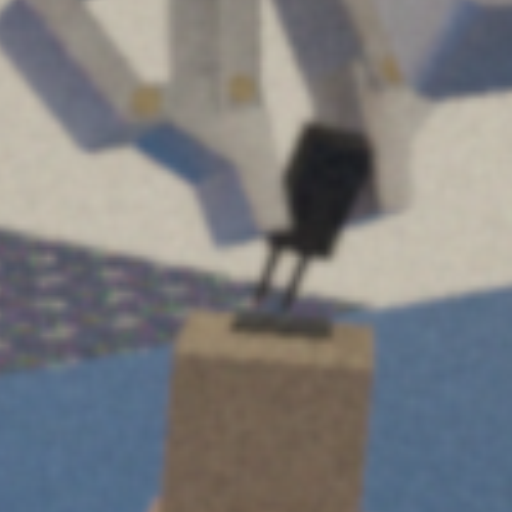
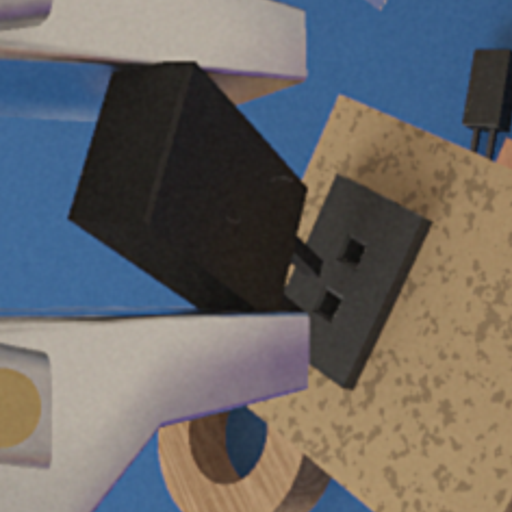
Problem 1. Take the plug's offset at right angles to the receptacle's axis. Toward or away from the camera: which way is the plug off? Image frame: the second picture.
Away from the camera
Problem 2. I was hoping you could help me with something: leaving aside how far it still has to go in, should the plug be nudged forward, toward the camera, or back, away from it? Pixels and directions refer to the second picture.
forward
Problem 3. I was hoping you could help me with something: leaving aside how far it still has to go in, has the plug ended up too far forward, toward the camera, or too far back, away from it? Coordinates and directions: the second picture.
back
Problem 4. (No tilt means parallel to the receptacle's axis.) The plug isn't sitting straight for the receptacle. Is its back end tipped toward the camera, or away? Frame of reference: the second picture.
Toward
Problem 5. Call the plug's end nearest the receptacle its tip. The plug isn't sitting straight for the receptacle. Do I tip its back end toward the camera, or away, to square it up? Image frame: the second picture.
Away
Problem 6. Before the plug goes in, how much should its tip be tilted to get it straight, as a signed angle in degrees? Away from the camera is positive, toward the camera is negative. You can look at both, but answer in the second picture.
-17°
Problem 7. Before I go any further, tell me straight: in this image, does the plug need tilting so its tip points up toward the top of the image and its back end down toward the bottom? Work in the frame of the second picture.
Yes
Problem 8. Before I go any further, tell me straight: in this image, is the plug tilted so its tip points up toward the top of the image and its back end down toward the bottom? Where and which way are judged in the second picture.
No
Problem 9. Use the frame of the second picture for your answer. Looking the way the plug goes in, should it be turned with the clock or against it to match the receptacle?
With it
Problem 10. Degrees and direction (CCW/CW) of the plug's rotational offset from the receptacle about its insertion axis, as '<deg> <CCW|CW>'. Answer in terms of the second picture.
23 CCW
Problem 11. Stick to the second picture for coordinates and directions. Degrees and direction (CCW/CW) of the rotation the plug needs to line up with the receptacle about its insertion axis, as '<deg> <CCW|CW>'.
23 CW
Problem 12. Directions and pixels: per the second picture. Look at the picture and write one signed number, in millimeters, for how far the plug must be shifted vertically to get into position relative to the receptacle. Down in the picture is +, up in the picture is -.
-2.2 mm
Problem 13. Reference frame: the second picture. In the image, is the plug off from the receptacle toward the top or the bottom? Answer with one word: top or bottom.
bottom
